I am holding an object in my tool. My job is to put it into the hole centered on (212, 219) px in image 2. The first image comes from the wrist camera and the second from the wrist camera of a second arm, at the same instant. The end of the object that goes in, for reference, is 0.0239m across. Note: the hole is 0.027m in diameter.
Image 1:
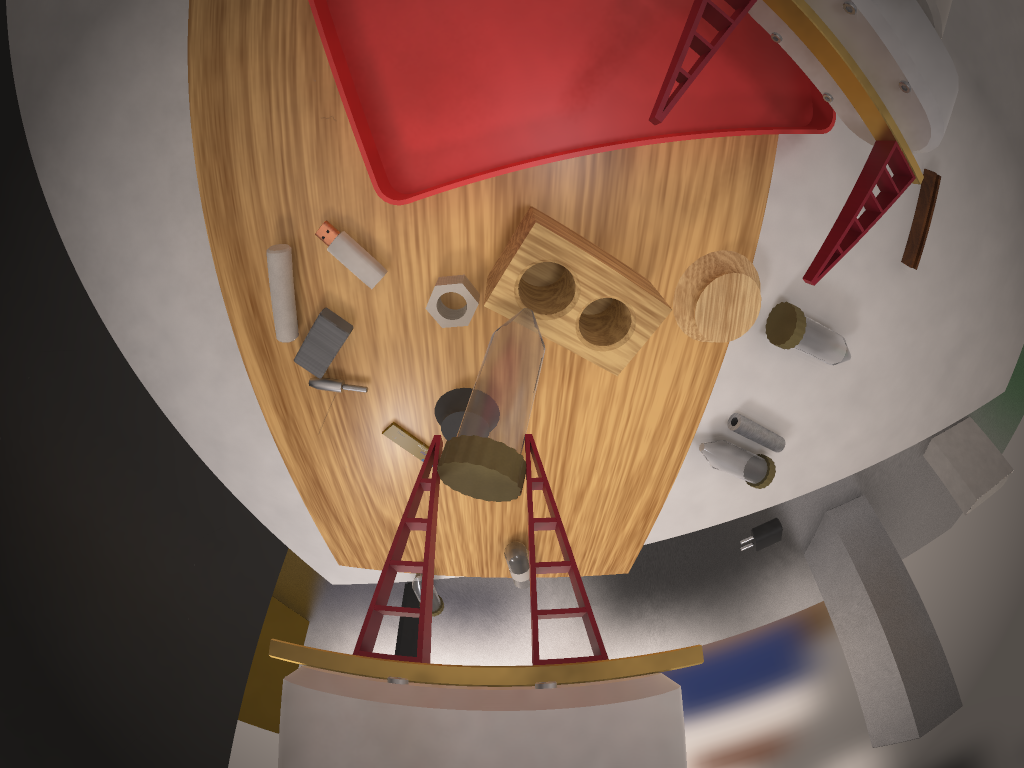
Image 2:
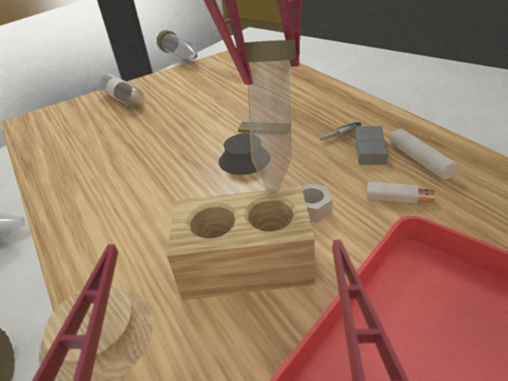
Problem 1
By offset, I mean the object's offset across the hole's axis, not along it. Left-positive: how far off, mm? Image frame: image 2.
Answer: -38.5 mm

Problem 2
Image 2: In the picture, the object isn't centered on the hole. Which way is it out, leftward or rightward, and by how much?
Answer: Rightward, 38.5 mm

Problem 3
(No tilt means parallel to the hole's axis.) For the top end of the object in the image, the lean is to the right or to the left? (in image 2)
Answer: right

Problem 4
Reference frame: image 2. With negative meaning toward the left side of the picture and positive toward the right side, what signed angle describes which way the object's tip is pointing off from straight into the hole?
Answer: -4°

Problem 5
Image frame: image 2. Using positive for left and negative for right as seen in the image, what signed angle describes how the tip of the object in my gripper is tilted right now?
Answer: 4°

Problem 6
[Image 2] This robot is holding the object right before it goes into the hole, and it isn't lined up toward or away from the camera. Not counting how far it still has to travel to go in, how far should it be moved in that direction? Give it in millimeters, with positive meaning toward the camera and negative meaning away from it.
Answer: +11.3 mm

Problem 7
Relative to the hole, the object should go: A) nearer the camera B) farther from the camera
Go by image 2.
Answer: A

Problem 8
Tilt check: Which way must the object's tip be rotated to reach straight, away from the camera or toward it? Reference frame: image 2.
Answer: The tip must be rotated 20° away from the camera.
